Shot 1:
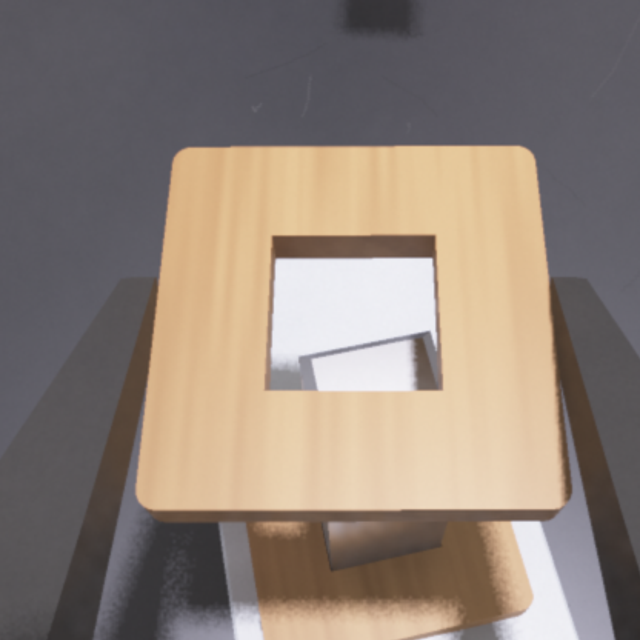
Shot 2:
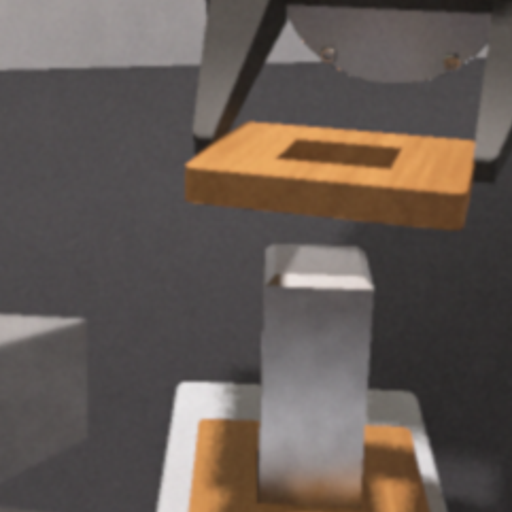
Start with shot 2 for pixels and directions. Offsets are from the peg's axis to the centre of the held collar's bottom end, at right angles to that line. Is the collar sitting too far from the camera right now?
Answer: No
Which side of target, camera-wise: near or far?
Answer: Near.
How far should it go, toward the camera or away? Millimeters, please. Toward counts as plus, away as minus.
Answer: -3.5 mm
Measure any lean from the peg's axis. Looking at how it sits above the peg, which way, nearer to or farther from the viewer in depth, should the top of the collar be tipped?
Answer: Toward the viewer
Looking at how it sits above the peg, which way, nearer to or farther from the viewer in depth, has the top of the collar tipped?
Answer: Away from the viewer
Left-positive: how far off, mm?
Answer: -3.8 mm
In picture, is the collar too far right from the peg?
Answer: Yes
